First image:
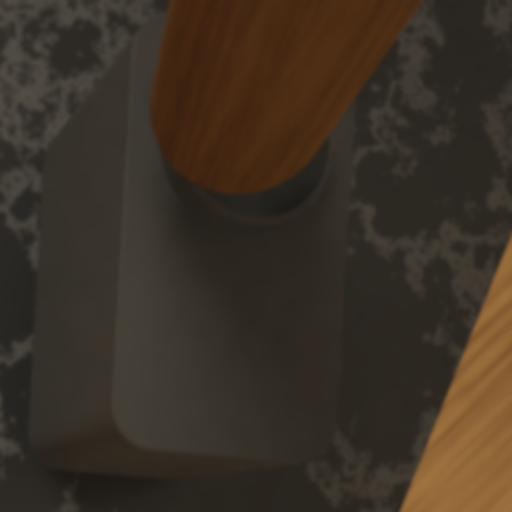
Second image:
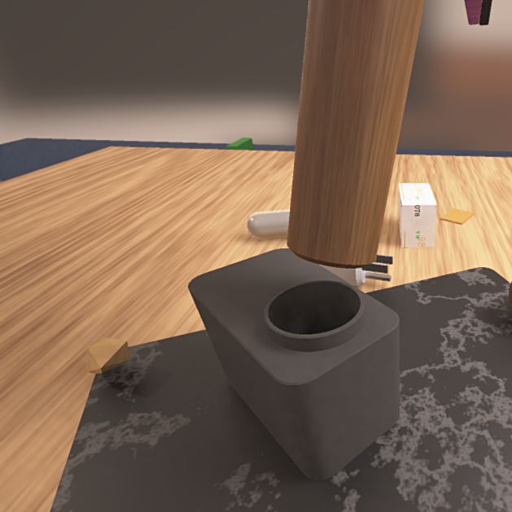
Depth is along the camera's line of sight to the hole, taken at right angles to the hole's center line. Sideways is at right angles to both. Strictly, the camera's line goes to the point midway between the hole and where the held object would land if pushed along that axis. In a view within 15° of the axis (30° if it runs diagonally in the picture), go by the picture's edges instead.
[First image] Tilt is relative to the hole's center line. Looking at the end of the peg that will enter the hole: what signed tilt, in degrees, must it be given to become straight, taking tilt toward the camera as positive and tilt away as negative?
15°
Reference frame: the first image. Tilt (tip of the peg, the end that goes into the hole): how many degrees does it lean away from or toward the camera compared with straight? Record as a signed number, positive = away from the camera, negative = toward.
15°
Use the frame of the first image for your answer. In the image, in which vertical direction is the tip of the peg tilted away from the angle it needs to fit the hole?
Down
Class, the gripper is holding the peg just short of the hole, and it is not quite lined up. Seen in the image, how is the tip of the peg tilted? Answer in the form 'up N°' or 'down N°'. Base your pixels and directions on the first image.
down 11°
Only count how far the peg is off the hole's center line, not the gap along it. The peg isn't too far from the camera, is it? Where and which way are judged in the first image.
No, it isn't.
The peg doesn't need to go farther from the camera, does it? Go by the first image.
Yes, it does.
